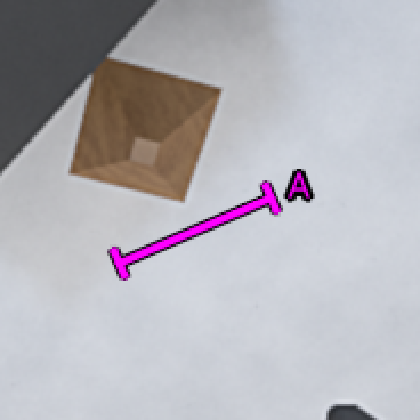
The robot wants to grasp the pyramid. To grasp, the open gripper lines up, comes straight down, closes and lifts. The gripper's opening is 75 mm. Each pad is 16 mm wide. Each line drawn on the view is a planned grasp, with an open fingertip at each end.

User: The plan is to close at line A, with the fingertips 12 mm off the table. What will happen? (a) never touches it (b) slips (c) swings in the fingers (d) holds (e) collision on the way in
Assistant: a
